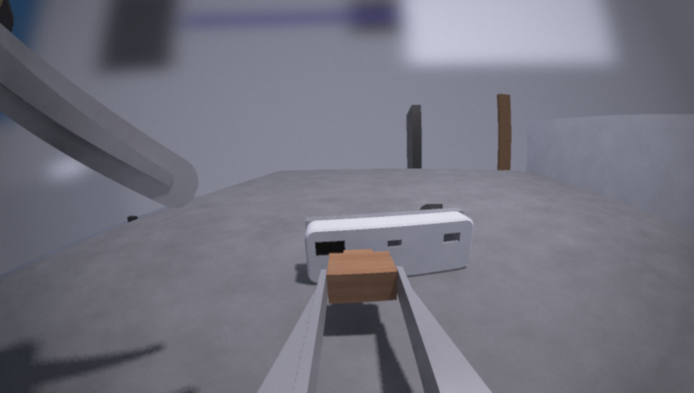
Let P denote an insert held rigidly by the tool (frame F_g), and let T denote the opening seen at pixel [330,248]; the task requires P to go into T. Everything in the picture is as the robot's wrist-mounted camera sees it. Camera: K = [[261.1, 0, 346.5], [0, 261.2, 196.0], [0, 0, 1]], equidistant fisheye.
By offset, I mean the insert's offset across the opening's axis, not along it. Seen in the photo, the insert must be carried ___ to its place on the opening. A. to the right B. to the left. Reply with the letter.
B

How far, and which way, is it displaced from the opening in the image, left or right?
17.4 mm right

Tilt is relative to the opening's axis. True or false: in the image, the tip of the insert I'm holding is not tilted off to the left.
True

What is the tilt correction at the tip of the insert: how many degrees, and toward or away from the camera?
3.6° toward the camera

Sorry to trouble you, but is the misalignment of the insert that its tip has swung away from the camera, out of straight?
Yes

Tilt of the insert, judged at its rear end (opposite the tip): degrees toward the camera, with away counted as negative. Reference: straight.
3.6°
